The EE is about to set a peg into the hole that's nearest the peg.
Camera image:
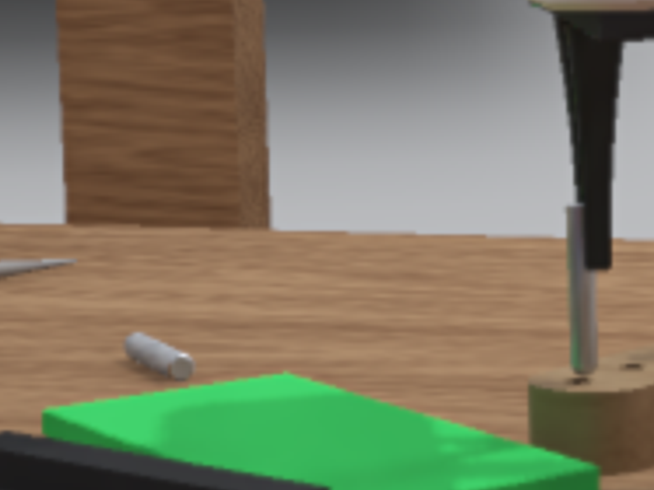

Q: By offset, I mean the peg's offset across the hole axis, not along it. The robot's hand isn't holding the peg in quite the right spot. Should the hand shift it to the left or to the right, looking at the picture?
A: It should shift it to the left.
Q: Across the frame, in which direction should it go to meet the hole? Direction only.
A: left
